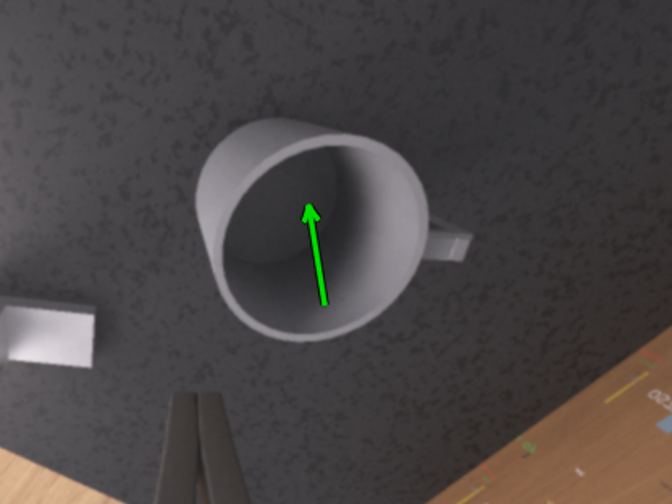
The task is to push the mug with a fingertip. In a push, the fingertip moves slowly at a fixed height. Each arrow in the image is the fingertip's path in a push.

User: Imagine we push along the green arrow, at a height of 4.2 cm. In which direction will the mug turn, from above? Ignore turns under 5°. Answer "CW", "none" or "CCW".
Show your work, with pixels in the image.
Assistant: The push goes from (324, 303) to (308, 206).
In the image, it goes mostly up.
The center of mass is at (296, 215).
The push's line passes right of the center of mass.
Pushing up, right of the center of mass, turns it counterclockwise.
Answer: CCW
